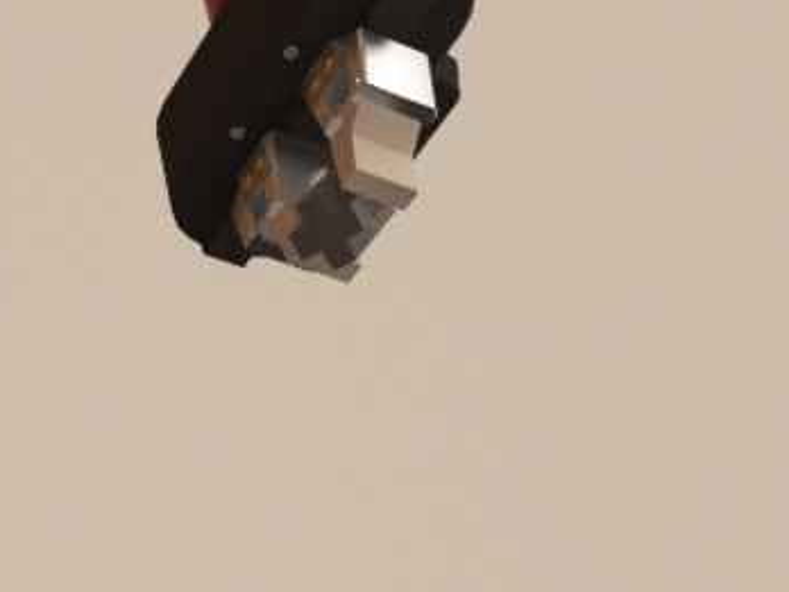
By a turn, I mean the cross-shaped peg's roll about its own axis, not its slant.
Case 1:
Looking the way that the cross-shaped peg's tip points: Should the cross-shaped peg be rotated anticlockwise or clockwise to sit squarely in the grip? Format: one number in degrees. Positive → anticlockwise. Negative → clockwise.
-24
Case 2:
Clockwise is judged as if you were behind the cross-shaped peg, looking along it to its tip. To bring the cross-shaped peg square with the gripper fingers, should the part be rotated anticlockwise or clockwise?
clockwise
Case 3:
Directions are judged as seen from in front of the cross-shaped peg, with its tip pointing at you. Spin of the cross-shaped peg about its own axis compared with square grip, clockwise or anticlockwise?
clockwise
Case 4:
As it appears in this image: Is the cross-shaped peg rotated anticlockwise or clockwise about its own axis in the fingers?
clockwise
